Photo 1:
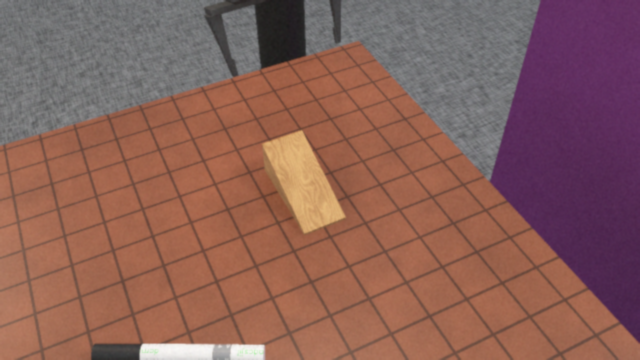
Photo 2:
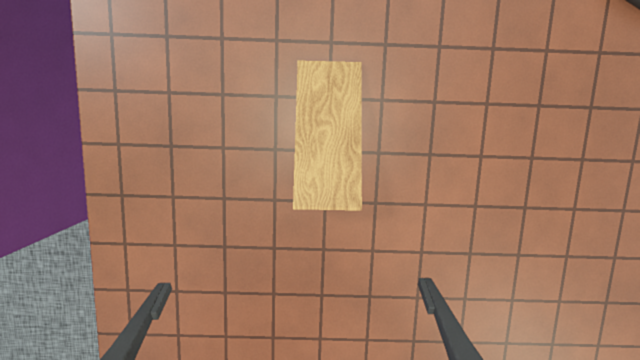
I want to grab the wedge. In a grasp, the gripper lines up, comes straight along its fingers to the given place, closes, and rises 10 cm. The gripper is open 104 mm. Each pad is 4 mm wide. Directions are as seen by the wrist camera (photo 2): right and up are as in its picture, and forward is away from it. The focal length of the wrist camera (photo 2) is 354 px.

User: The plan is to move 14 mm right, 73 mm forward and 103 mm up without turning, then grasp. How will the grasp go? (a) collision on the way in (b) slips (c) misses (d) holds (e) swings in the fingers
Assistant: c
